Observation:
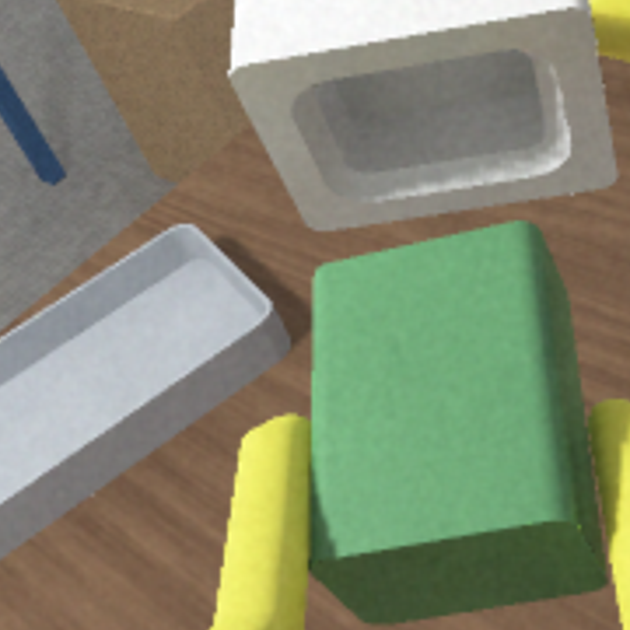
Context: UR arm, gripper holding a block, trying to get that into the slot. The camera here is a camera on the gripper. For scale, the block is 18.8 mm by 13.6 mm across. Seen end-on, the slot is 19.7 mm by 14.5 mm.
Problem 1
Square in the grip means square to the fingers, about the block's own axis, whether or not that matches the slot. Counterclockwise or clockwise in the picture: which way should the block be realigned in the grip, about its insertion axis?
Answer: clockwise

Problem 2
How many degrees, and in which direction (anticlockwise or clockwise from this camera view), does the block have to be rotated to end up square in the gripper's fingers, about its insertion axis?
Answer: 16°, clockwise

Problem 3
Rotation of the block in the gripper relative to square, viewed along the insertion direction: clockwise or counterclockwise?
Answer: Counterclockwise

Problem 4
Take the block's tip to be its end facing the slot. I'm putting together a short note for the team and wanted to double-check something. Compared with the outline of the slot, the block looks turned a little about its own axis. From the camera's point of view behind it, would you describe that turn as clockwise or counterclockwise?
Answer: Counterclockwise

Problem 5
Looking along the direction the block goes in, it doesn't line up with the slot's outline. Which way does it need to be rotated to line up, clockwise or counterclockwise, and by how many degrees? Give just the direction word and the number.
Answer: clockwise 5

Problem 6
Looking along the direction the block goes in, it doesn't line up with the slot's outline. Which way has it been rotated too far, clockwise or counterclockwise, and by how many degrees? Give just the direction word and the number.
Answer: counterclockwise 5

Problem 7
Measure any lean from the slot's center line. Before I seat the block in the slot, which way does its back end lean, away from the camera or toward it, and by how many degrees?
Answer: Toward the camera, by 2 degrees.

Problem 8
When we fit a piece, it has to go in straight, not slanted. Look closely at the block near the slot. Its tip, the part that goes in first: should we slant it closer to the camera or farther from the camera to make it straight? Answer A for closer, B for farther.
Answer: A
